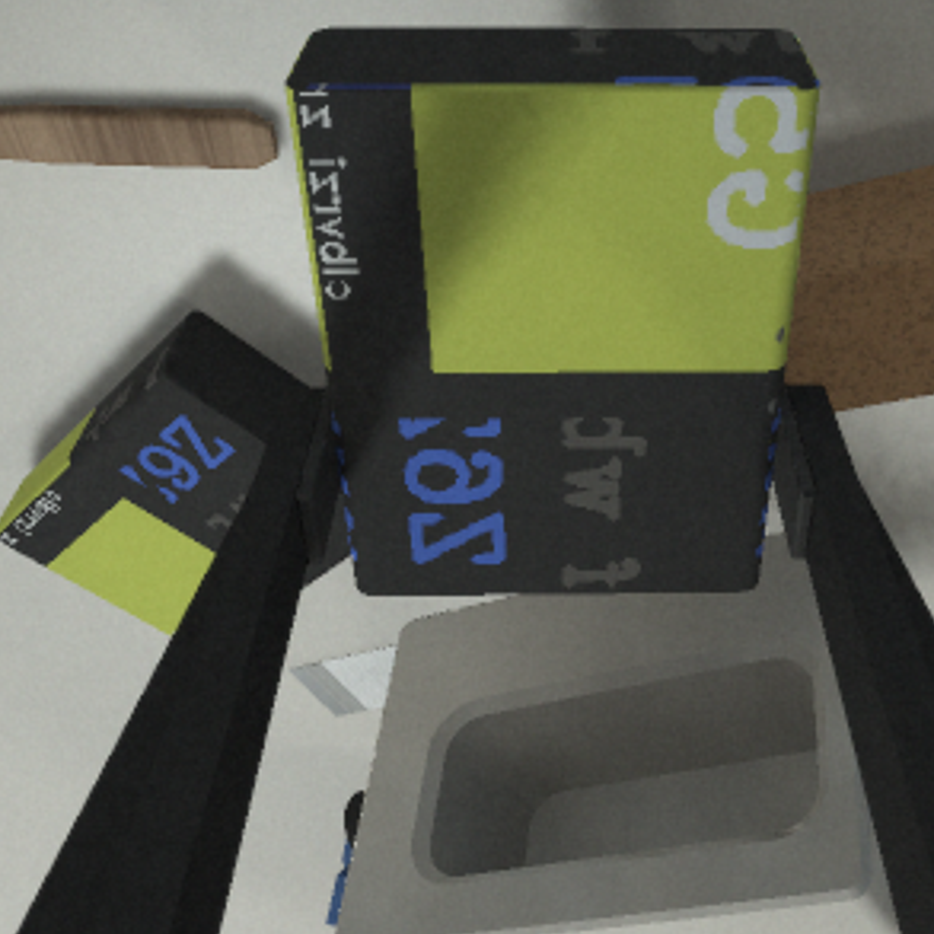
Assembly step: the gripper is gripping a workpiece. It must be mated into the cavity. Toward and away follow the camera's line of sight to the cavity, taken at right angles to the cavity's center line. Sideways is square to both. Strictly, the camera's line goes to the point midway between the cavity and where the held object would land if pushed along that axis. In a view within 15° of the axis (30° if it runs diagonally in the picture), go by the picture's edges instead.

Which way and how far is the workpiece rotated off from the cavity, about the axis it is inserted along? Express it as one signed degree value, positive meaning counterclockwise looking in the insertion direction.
+9°

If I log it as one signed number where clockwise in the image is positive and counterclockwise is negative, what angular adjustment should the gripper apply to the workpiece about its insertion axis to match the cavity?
9°

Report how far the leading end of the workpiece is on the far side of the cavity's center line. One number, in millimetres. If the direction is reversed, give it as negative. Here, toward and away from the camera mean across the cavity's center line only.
11

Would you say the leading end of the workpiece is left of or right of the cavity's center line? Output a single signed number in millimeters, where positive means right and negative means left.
14

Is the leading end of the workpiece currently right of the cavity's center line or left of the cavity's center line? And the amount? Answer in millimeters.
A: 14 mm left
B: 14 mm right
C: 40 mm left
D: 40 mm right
B

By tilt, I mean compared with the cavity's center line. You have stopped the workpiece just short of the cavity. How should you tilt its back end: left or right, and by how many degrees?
Left, 28°

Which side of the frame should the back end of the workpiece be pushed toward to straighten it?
Left
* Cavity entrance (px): (608, 761)
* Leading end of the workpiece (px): (558, 548)
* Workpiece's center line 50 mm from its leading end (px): (555, 218)
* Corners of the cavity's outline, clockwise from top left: (444, 715), (806, 643), (817, 819), (415, 876)
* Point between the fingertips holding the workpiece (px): (556, 404)
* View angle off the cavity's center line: 38°
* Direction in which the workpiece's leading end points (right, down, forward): [-0.01, 0.81, 0.58]
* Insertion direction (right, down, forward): [0.45, 0.64, 0.63]
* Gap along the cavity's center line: 27 mm
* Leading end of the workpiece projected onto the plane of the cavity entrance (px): (641, 650)
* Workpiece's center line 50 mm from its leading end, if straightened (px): (350, 294)
